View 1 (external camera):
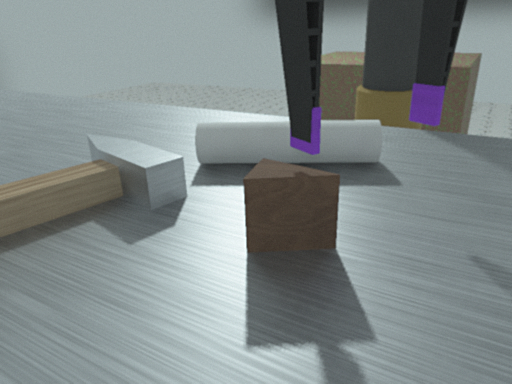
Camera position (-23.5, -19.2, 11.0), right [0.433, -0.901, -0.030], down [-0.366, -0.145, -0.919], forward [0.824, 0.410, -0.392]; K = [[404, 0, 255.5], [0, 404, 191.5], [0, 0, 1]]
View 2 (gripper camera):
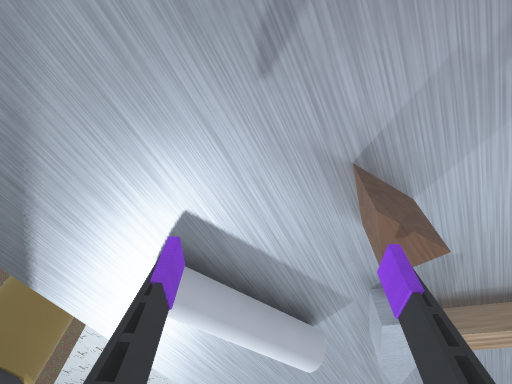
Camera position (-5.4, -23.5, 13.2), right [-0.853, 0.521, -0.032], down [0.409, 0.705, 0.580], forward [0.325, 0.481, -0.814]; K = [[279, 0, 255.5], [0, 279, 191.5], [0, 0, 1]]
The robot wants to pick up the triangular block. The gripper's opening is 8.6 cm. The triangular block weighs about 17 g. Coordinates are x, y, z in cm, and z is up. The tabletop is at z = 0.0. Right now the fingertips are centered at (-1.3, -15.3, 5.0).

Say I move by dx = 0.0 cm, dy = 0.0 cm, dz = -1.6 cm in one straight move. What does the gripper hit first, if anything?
The triangular block

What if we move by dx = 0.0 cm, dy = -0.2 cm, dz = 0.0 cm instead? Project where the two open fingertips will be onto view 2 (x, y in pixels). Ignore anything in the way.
(180, 248) and (380, 255)

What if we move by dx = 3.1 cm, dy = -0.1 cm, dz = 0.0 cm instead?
(130, 272) and (313, 279)

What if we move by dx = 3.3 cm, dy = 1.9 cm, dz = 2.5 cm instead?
(137, 346) and (337, 354)

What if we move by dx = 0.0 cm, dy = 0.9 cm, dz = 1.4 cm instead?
(189, 290) and (401, 298)

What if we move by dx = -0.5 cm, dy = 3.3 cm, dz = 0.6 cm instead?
(232, 299) and (417, 306)

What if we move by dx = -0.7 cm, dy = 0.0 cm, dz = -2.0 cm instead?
(203, 215) and (381, 221)
